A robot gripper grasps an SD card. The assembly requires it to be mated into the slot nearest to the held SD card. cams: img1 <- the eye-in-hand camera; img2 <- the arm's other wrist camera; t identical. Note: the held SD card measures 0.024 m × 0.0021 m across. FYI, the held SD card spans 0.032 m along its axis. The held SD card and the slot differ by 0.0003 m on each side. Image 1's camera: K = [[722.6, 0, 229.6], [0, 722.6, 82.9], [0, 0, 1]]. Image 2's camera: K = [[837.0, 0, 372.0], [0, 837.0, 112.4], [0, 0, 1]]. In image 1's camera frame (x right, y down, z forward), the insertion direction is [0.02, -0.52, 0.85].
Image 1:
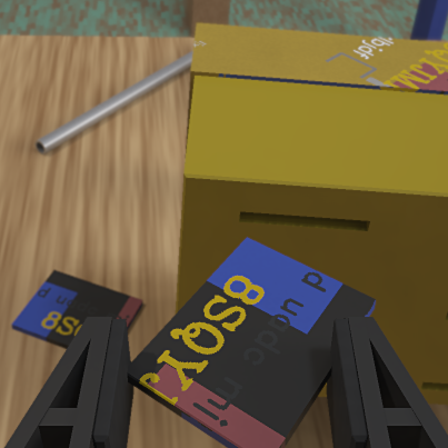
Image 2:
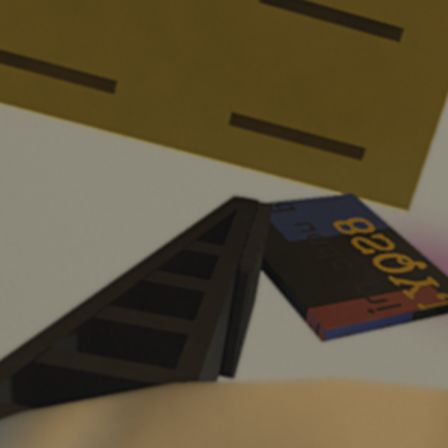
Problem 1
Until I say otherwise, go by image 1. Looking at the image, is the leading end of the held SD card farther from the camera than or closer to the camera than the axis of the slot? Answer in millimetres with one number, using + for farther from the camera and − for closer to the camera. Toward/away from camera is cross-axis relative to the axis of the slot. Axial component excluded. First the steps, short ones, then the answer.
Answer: Image 1: leading end at (308, 270), slot at (304, 221)
Image 2: leading end at (288, 205), slot at (297, 136)
Let g be the gap along the axis, d the offset away from image 1's camera, and s the offset to the right in image 1
s ≈ -0.2 mm
In image 1 it looks 7.9 mm out along the axis: 0.68 g + 0.74 d = 7.9
In image 2 it looks 10.9 mm out along the axis: 0.39 g - 0.91 d + 0.16 s = 10.9
Solving: g = 16.8 mm, d = -4.8 mm
Answer: -4.8
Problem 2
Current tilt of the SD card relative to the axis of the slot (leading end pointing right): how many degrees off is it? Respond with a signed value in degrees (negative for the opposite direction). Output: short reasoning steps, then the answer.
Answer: Leading end at (308, 270)
30 mm back along its center line: (199, 408)
If it were straight, that would be at (326, 443)
The difference has a component of 124.4 px left
At about 7.53 px/mm, that's 124.4 / 7.53 = 16.5 mm
Its rear end leans asin(16.5 / 30) = 33° that way, so its leading end points right
Answer: 33
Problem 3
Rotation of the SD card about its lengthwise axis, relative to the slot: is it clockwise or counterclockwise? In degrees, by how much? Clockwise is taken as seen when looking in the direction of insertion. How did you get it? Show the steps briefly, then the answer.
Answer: Across its leading end, its midline runs from (247, 240) to (375, 303)
Matched to the slot, that would run from (247, 236) to (374, 307)
So it's rolled about 5° counterclockwise
Answer: counterclockwise, 5°
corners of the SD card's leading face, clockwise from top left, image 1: (247, 236), (376, 298), (374, 307), (247, 245)
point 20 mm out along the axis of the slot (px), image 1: (313, 305)
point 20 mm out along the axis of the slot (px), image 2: (286, 186)
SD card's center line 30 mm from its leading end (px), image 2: (393, 310)
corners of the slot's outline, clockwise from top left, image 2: (231, 111), (366, 148), (362, 161), (228, 125)
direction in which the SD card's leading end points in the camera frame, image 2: [-0.54, -0.38, 0.75]
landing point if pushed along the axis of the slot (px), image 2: (297, 161)
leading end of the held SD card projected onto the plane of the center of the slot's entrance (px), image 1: (301, 202)
